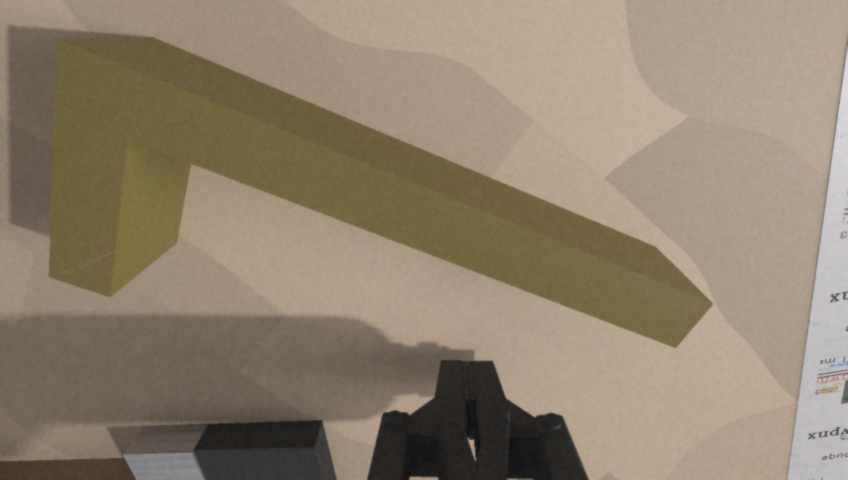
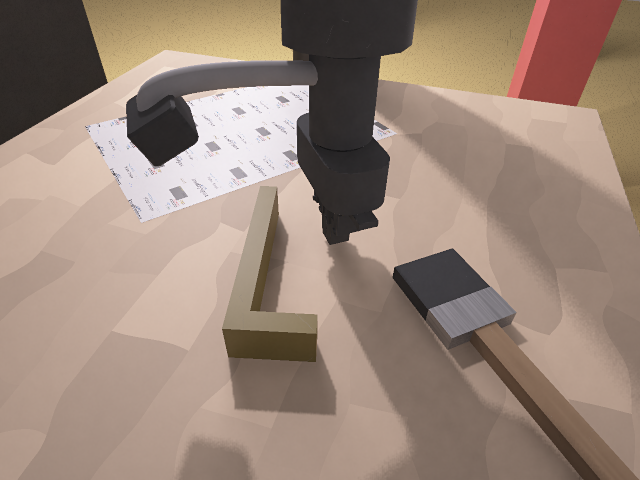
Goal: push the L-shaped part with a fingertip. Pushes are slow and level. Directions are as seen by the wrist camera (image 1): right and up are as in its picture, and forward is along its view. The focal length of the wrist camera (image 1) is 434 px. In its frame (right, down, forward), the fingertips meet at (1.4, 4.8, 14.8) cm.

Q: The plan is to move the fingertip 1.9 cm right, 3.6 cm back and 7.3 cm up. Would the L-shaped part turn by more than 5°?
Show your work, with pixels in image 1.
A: The push goes from (466, 379) to (553, 143).
In image 1, it goes mostly up.
The center of mass is at (349, 192). Projected to the push's height, it's at (356, 180).
The push's line passes right of the center of mass.
Pushing up, right of the center of mass, turns it counterclockwise.
Answer: Yes

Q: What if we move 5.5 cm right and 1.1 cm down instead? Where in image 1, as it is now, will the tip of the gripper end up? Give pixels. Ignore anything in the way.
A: (626, 410)

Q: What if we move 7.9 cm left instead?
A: (233, 379)
